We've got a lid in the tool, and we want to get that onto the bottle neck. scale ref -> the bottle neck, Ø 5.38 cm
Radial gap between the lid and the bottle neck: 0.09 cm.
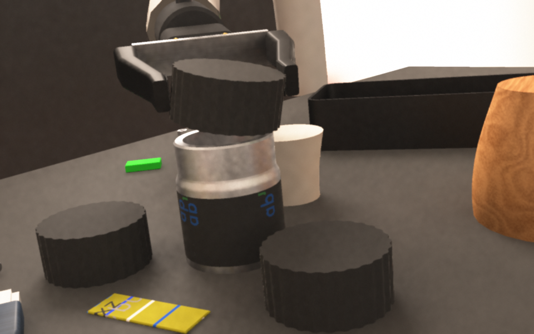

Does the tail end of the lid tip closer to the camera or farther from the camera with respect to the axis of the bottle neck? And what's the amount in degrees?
closer, 4 degrees
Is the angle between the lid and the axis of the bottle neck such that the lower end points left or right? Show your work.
Lower end at (225,120)
20 mm back along its center line: (228,83)
If it were straight, that would be at (220,82)
The difference has a component of 7.5 px right
At about 1.9 px/mm, that's 7.5 / 1.9 = 3.9 mm
Its tail end leans asin(3.9 / 20) = 11° that way, so its lower end points left
Final answer: left
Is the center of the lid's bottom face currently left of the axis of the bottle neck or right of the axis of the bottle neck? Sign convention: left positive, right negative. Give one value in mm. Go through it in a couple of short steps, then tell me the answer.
Lower end at (225,120), bottle neck at (223,135)
Gap along the axis ≈ 7.5 mm
Pushed straight on, it lands at (226,133)
Its miss has a component of 3.5 px right
Scale that way ≈ 1.86 px/mm
Offset = 3.5 / 1.86 = 1.9 mm
Final answer: -1.9
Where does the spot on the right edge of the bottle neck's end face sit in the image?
(271,130)
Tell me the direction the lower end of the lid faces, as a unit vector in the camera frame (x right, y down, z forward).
[-0.11, 0.94, 0.32]
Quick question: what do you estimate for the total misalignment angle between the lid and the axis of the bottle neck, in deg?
12 degrees
